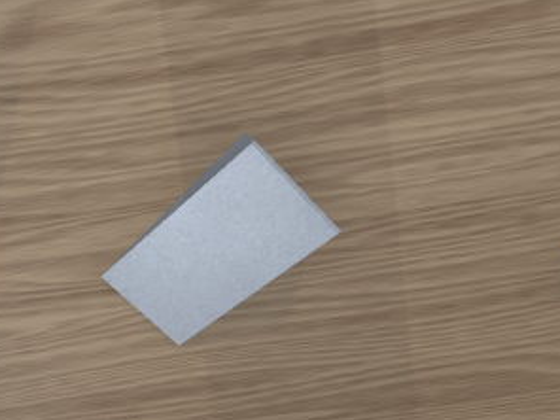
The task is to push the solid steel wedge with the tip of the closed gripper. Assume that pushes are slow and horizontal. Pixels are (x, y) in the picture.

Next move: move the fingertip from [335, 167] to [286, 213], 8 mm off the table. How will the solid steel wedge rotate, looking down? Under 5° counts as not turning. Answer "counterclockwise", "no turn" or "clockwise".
clockwise
